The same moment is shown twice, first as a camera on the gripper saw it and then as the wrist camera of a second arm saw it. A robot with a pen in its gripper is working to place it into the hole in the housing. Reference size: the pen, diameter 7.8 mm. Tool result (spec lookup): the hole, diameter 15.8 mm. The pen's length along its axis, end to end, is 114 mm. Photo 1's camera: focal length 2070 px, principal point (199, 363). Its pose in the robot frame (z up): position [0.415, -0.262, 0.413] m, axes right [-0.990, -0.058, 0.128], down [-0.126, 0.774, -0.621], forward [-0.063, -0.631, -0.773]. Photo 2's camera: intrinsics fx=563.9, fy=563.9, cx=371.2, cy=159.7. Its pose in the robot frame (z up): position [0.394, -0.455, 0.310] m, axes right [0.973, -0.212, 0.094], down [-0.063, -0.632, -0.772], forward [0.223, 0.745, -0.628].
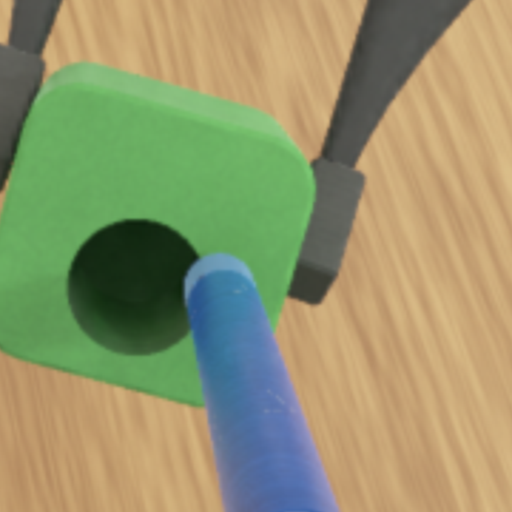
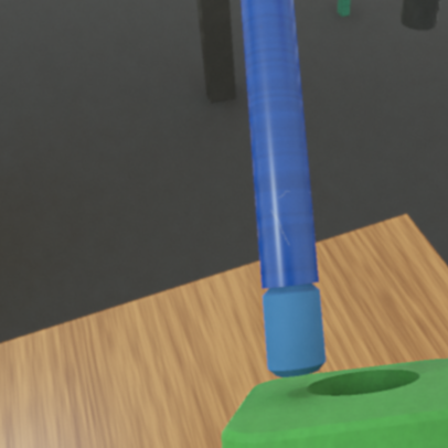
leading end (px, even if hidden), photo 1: (218, 286)
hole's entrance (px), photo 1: (136, 287)
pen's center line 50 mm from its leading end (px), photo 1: (246, 387)
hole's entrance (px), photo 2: (363, 381)
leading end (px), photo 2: (297, 372)
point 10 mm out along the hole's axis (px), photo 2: (356, 307)
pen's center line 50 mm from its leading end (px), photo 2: (269, 23)
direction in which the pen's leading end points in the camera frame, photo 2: [0.11, 0.98, -0.19]
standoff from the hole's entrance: 2.7 mm
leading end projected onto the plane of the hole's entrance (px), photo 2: (299, 394)
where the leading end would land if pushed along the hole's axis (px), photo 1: (217, 282)
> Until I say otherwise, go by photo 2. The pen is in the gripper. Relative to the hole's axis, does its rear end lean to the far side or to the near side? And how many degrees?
0 degrees
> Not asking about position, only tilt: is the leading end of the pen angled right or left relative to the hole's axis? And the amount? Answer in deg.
0 degrees
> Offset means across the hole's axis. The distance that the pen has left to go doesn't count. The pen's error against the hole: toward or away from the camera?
Toward
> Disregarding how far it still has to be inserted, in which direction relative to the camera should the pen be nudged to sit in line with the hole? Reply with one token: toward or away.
away
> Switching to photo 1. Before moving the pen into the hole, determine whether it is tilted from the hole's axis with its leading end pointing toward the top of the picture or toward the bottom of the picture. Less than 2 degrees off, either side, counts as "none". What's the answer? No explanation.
none
